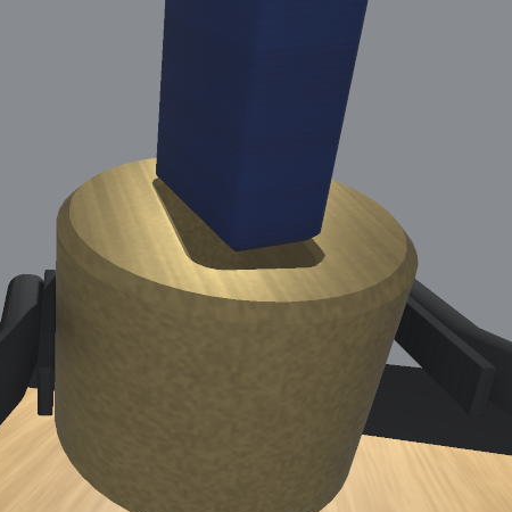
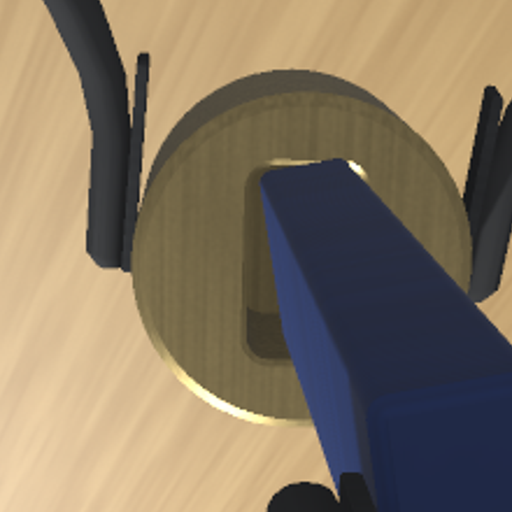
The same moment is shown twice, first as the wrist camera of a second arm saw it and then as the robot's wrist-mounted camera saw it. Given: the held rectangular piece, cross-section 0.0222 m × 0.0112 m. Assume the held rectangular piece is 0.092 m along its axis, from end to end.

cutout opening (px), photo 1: [229, 215]
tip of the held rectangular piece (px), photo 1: [229, 208]
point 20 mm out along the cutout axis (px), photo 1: [256, 49]
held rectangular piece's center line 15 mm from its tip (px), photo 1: [244, 82]
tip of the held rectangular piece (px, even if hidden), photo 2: [314, 250]
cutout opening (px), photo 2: [304, 266]
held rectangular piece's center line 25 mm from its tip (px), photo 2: [340, 298]
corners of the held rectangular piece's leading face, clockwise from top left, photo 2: [268, 179], [338, 166], [359, 319], [292, 331]
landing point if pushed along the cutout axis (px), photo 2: [313, 247]
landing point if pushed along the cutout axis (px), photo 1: [227, 224]
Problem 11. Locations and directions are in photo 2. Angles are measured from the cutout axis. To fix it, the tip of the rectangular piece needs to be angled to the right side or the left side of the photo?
It needs to be angled to the right side.
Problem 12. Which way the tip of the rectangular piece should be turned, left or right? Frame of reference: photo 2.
It should be turned to the right.
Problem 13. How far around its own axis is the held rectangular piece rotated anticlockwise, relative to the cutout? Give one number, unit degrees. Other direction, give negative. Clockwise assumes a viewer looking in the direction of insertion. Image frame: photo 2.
+10.7
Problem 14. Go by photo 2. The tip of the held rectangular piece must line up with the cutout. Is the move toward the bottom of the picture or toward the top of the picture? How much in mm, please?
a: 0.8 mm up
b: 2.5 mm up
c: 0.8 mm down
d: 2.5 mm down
d
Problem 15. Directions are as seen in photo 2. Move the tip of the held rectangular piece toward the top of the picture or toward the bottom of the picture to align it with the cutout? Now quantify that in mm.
down, 2.5 mm
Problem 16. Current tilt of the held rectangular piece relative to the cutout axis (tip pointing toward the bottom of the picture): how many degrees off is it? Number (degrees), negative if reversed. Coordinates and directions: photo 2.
+0.1
